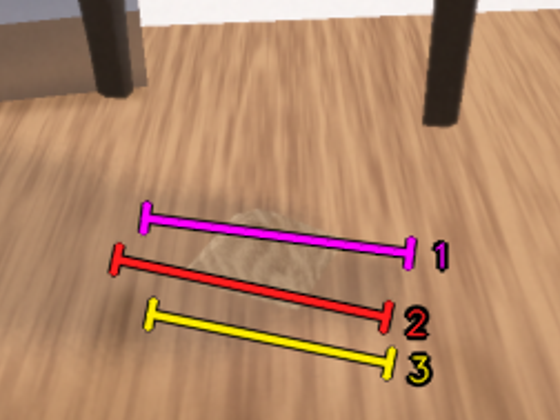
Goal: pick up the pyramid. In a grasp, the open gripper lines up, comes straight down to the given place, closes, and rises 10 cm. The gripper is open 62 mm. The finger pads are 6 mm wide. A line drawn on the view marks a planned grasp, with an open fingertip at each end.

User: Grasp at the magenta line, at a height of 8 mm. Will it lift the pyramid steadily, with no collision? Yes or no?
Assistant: No
